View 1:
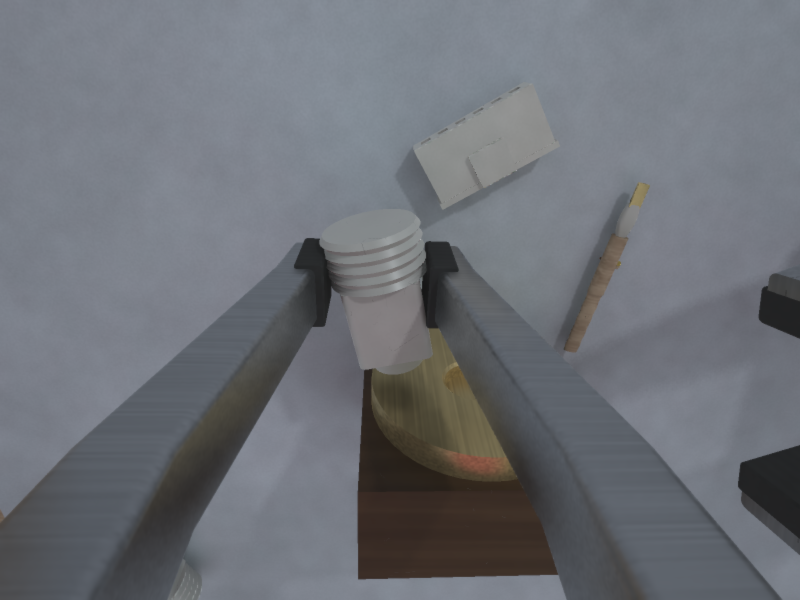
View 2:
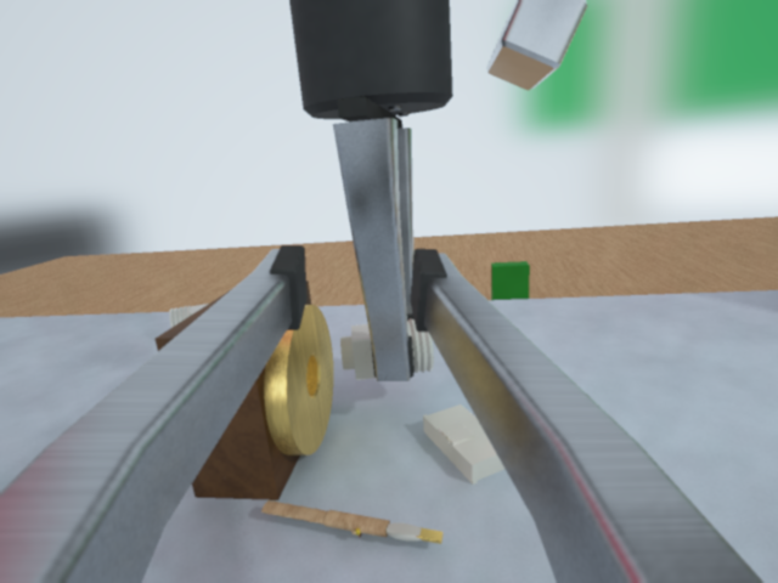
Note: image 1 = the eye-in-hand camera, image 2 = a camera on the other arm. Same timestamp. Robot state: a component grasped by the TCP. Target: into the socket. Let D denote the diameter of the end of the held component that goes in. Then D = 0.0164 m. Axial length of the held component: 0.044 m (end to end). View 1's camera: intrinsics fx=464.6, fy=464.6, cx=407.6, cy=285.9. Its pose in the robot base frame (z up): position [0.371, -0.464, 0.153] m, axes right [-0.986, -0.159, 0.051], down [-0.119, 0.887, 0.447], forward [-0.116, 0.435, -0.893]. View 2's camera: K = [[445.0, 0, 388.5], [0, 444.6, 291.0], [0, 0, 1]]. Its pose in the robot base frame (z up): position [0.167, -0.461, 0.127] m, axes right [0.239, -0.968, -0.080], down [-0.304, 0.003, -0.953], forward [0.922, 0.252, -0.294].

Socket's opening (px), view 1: [473, 379]
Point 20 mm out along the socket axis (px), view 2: [357, 375]
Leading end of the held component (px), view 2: [342, 353]
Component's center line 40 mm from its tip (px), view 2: [421, 344]
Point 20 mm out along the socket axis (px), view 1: [481, 324]
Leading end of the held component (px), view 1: [399, 358]
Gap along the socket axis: 7 mm
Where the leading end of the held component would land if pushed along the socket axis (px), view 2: [327, 353]
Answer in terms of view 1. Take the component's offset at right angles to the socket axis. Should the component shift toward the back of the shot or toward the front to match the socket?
Toward the back
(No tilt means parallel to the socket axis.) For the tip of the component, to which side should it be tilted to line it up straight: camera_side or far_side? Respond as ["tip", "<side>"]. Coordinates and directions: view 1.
["tip", "camera_side"]
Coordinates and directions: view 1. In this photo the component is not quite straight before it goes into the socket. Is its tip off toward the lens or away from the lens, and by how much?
Away from the lens, 2°
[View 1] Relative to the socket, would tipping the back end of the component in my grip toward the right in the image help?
Yes
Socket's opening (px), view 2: [313, 375]
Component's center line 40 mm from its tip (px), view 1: [371, 237]
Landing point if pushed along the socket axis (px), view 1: [398, 377]
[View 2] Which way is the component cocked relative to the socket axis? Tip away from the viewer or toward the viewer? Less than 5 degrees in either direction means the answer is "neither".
Toward
